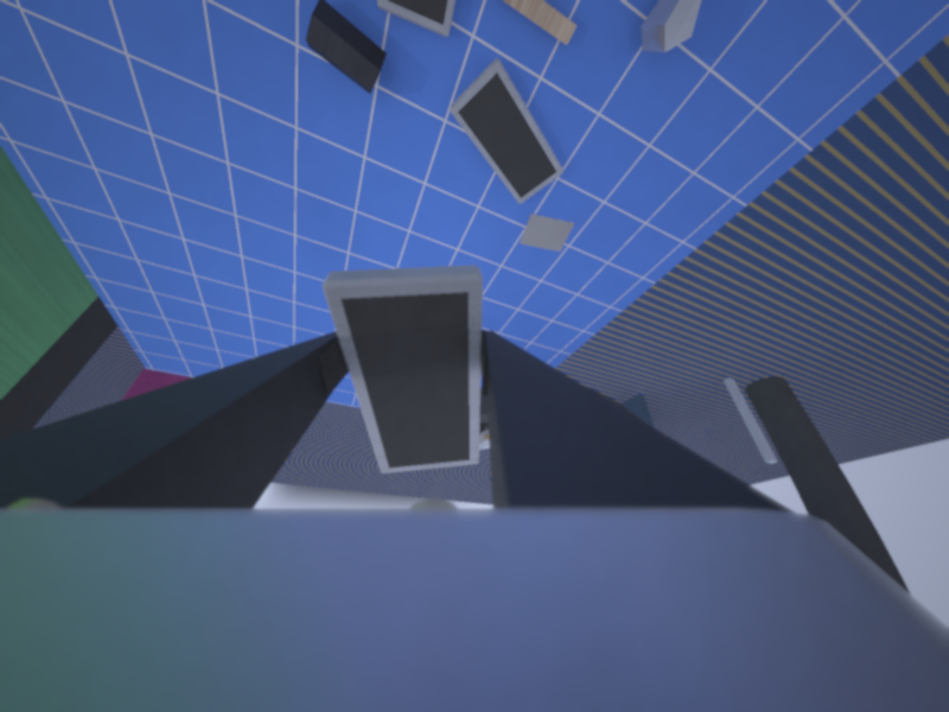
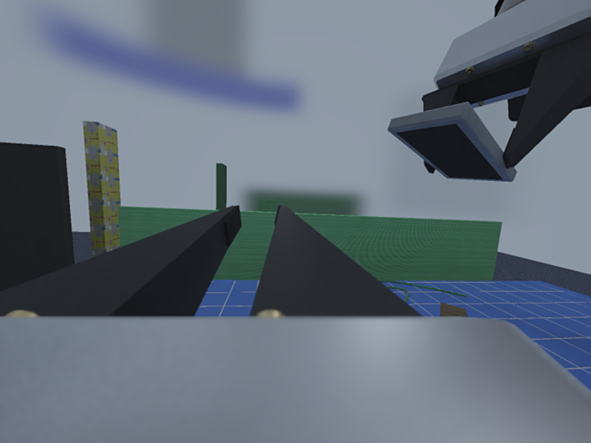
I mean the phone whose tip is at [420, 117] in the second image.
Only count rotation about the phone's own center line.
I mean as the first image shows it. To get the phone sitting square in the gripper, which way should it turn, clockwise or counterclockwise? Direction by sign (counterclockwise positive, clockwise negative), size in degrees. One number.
-6.7

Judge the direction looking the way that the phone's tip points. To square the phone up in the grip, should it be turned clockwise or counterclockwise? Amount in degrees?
clockwise, 6.7°

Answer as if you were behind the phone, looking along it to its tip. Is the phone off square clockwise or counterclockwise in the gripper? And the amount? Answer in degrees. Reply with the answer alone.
counterclockwise, 6.7°

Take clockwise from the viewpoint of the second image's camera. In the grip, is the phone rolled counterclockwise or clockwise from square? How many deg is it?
clockwise, 6.7°

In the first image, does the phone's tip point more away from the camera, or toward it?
away
